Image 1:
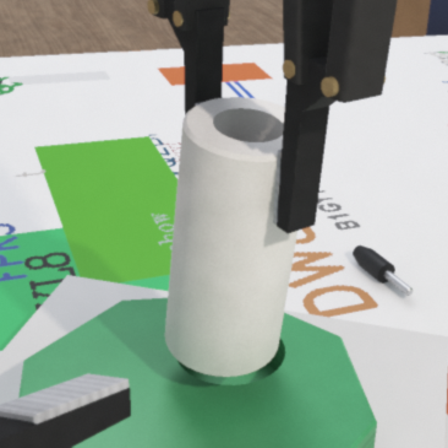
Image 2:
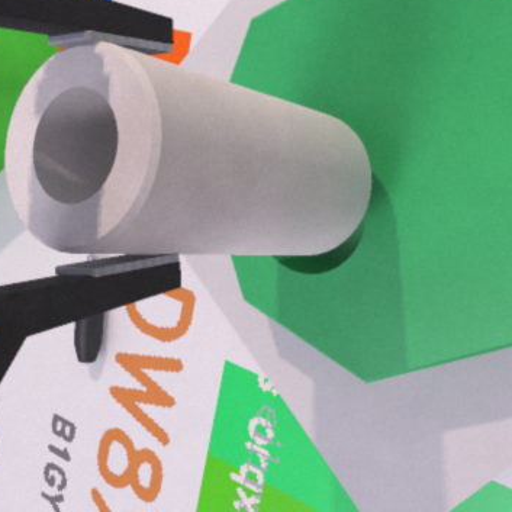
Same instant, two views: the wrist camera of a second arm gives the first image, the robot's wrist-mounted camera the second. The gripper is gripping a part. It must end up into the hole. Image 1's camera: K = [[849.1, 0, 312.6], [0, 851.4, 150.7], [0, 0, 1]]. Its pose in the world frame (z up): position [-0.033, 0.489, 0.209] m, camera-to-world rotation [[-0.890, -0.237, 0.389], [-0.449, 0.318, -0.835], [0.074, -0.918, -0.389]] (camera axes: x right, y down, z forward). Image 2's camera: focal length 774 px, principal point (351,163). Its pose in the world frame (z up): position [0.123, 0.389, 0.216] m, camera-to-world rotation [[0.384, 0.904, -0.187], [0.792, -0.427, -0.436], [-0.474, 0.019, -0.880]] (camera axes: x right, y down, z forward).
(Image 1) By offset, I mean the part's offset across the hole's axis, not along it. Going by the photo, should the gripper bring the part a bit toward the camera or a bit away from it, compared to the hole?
A bit away from the camera, 10.6 mm.
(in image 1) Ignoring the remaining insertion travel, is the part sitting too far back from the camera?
No.
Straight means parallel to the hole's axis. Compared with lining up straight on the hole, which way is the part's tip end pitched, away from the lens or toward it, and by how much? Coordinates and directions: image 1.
Away from the lens, 6°
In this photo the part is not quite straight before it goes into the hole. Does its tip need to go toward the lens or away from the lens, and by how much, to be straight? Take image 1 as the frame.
Toward the lens, 6°
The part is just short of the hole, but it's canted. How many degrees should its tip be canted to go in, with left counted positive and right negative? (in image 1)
-4°
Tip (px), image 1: (222,335)
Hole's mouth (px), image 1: (230,349)
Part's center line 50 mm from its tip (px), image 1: (238,205)
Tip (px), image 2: (307,183)
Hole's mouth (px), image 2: (307,206)
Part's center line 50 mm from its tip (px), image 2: (179,162)
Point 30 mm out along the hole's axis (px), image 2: (243,215)
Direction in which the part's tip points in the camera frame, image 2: [0.47, 0.11, 0.88]
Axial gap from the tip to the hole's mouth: 13.3 mm
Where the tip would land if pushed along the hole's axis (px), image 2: (333,181)
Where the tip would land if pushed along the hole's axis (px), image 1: (221,369)
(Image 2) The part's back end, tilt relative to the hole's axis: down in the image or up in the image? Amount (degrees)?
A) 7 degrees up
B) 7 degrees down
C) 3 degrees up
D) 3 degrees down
A
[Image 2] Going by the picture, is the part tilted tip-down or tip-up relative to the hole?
tip-down
